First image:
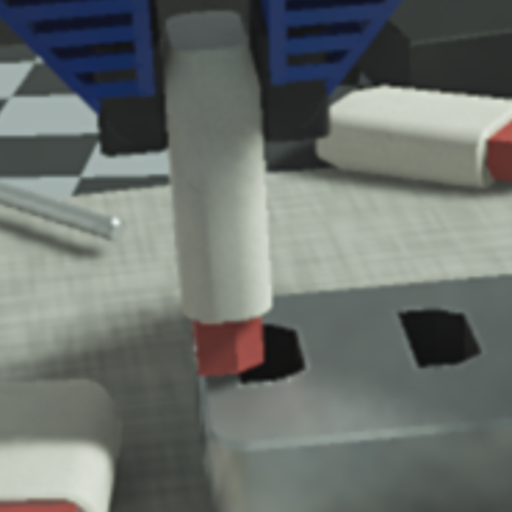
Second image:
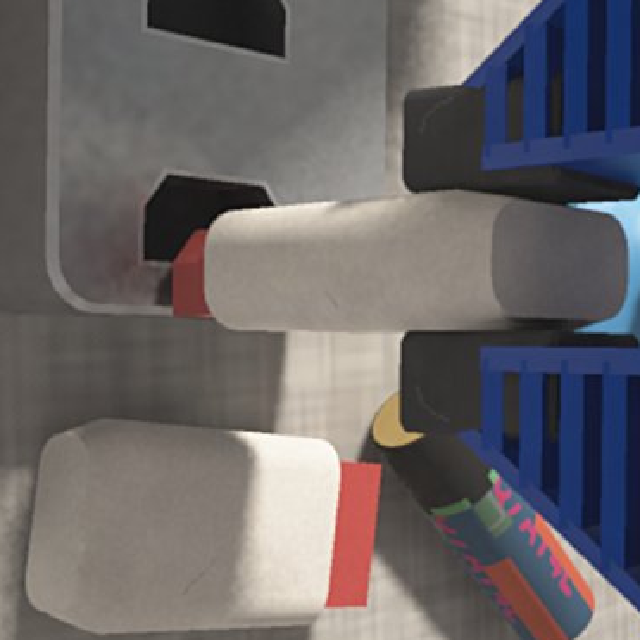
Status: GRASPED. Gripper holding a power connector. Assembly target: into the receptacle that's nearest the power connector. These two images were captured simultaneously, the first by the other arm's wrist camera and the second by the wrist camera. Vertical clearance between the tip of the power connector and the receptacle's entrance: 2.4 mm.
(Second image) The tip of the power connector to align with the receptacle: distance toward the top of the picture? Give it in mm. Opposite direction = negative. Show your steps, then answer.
Tip at [243, 276], receptacle at [216, 222]
Gap along the axis ≈ 2.4 mm
Pushed straight in, it lands at [229, 276]
Its miss has a component of 54.8 px toward the bottom of the picture
Scale that way ≈ 8.77 px/mm
Offset = 54.8 / 8.77 = 6.2 mm
So: +6.2
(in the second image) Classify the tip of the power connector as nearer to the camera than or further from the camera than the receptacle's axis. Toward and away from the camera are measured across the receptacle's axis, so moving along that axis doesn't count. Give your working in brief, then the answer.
The second image: tip at [243, 276], receptacle at [216, 222]
The first image: tip at [226, 346], receptacle at [268, 352]
Let g be the gap along the axis, d the offset away from the second image's camera, and s the offset downward in the second image
s ≈ 6.2 mm
In the second image it looks 2.4 mm out along the axis: 0.62 g + 0.78 d - 0.03 s = 2.4
In the first image it looks 1.2 mm out along the axis: 0.9 g - 0.43 d - 0.07 s = 1.2
Solving: g = 2.5 mm, d = 1.4 mm
So: further
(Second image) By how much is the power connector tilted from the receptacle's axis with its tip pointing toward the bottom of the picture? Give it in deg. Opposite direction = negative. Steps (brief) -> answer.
Tip at [243, 276]
30 mm back along its center line: [432, 268]
If it were straight, that would be at [437, 270]
The difference has a component of 2.4 px toward the top of the picture
At about 10.15 px/mm, that's 2.4 / 10.15 = 0.2 mm
Its back end leans asin(0.2 / 30) = 0° that way
So: 0
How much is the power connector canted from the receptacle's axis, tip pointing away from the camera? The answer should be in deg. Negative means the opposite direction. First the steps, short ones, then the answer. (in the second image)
Tip at [243, 276]
30 mm back along its center line: [432, 268]
If it were straight, that would be at [437, 270]
The difference has a component of 4.9 px nearer to the camera
At about 6.84 px/mm, that's 4.9 / 6.84 = 0.7 mm
Its back end leans asin(0.7 / 30) = 1° that way, so its tip points further from the camera
So: +1
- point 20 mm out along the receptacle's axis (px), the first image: [260, 225]
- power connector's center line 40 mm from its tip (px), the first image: [208, 78]
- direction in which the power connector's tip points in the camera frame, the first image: [0.08, 0.89, 0.44]
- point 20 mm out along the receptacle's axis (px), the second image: [337, 213]
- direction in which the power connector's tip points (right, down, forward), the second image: [-0.74, -0.01, 0.67]
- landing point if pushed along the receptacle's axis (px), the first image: [228, 361]
